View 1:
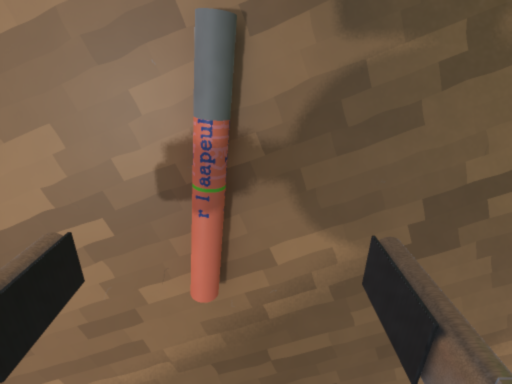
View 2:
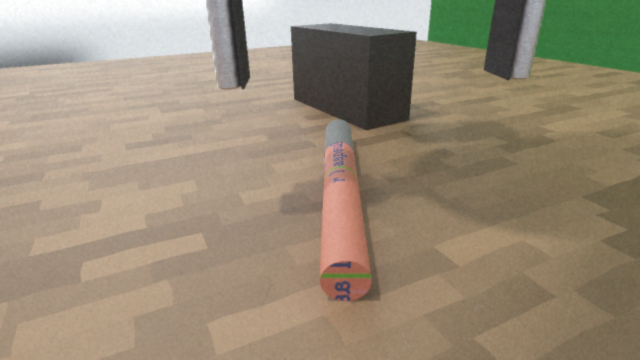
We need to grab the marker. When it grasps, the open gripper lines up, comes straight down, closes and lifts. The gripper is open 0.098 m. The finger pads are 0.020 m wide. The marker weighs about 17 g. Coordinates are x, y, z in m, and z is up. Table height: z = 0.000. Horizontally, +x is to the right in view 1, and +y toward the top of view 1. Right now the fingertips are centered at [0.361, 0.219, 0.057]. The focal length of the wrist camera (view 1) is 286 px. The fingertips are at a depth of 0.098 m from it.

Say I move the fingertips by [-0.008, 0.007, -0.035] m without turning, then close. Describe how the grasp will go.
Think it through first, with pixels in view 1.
Open fingertips: [101, 196] and [322, 199]
Their height above the table: 0.023 m
Way in: clear.
Between the pads: nothing. They close 0.006 m short of it.
Answer: The fingers miss it, and close on air.
